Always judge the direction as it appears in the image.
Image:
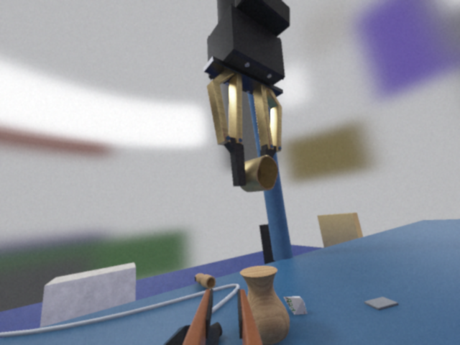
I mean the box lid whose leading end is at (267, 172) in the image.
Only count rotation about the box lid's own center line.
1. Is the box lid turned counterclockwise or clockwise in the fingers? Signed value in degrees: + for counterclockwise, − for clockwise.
-31
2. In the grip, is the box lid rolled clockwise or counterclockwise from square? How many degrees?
Clockwise, 31°
